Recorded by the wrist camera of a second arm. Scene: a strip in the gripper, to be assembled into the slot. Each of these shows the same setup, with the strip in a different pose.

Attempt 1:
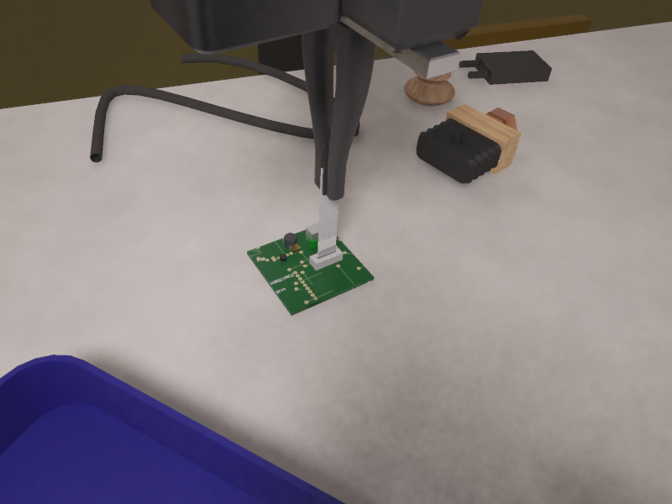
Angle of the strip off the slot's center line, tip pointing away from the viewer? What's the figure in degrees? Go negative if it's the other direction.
0
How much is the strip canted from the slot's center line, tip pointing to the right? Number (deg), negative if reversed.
0
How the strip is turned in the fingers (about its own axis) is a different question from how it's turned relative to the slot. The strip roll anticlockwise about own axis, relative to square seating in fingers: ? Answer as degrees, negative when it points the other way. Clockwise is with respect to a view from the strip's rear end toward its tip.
0
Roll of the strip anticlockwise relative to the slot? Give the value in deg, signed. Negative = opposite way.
0
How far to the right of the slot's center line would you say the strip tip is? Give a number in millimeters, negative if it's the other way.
0.0

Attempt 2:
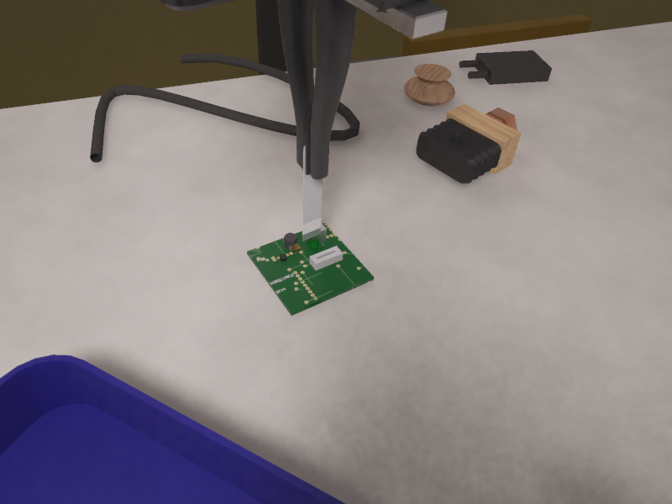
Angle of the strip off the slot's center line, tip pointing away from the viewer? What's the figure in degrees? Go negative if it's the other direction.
0
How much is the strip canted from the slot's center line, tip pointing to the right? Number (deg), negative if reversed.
0
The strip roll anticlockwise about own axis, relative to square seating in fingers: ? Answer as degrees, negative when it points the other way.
0
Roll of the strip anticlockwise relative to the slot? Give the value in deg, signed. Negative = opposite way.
3
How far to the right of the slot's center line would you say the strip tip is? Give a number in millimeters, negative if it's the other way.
-7.6

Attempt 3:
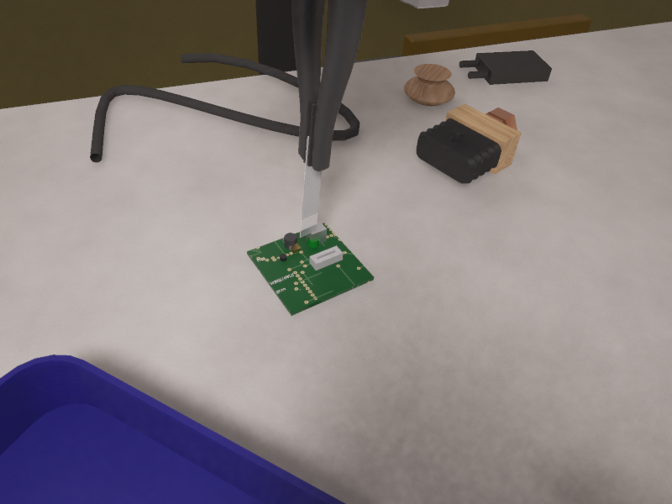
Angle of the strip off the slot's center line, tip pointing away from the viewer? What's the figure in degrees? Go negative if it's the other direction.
-6
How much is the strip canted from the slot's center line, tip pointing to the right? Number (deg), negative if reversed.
-3
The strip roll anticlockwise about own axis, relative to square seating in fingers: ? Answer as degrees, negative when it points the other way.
11
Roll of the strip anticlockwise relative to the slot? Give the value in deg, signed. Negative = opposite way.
11
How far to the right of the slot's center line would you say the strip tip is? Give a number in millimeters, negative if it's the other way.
-9.3

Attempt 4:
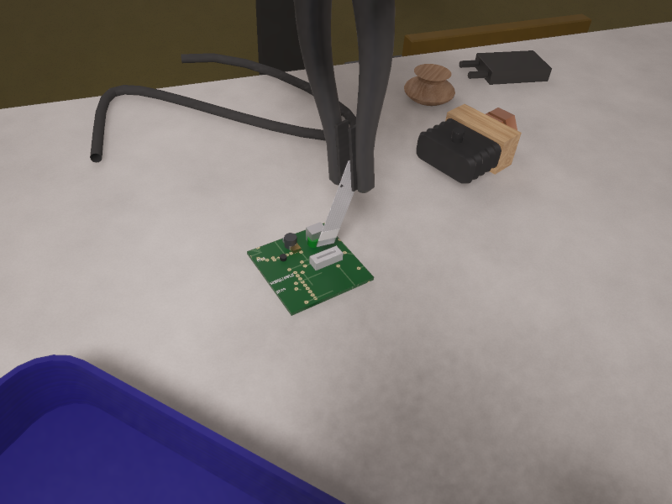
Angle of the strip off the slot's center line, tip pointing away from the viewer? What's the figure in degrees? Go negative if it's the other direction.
1
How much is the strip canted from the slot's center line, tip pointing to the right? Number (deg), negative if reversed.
-13
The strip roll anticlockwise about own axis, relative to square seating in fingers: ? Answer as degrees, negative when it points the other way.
-17
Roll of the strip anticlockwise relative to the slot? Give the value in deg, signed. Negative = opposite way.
-1
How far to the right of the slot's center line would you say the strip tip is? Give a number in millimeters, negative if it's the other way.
-0.9

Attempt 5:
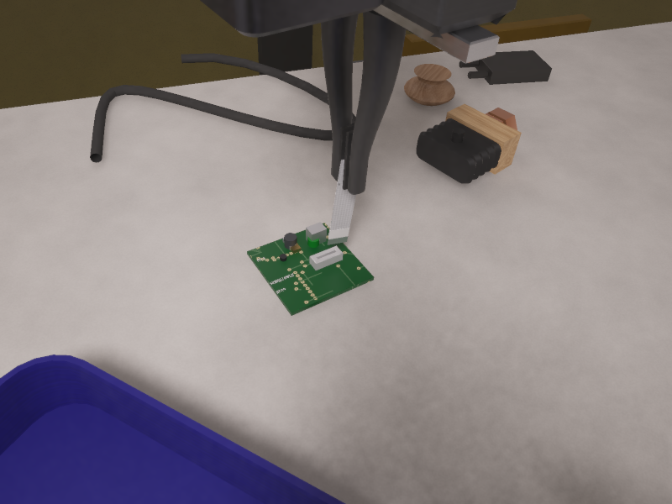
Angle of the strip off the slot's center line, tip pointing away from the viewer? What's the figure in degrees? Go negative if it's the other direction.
4
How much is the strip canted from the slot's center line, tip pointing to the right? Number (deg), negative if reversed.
-4
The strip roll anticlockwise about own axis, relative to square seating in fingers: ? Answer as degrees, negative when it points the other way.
-15
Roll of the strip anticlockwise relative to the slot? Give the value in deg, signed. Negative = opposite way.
-13
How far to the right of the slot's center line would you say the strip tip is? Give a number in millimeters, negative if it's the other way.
4.8

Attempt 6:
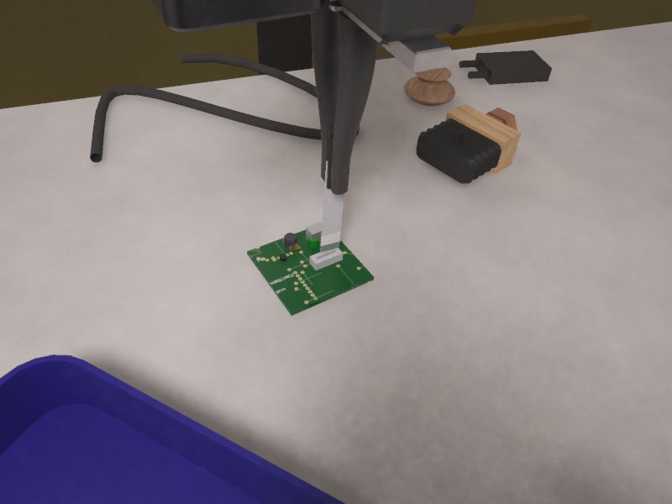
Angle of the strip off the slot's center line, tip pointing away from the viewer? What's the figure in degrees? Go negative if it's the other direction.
-1
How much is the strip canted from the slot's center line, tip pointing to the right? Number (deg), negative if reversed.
-1
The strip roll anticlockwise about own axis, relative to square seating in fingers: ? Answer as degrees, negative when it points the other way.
0
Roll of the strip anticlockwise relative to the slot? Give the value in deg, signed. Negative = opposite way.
-7
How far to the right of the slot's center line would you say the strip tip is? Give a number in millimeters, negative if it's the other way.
1.4

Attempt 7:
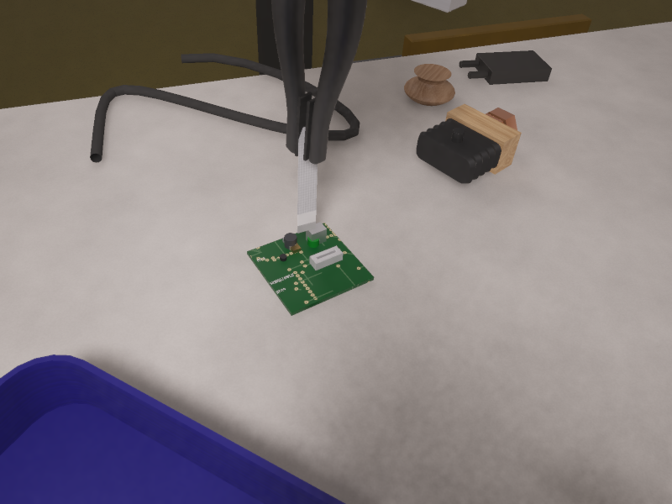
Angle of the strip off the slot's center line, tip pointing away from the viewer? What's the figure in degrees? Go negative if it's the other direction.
-11
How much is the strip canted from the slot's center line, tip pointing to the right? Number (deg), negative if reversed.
0
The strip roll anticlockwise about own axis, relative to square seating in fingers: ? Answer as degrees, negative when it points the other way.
-21
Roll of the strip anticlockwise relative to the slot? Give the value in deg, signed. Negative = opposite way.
0
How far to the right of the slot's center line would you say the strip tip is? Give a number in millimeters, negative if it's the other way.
-10.2

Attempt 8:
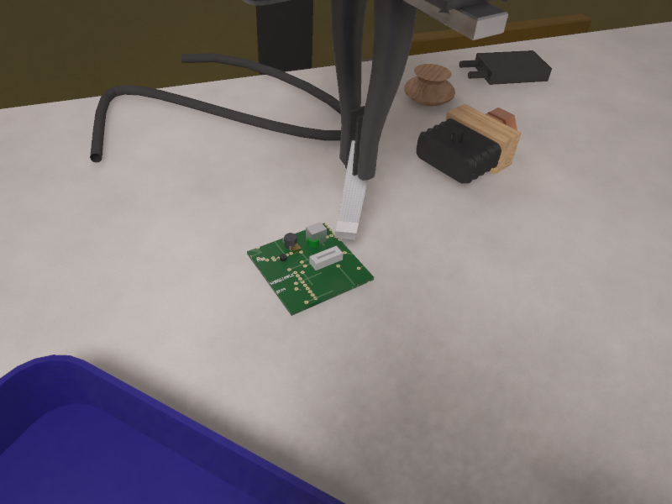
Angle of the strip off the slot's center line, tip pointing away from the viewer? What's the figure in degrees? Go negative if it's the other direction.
-4
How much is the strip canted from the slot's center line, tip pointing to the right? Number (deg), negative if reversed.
-5
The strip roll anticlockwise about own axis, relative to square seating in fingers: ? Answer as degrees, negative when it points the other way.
-31
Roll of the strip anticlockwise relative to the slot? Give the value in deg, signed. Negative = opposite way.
-31
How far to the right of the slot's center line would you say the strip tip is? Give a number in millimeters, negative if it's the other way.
8.3
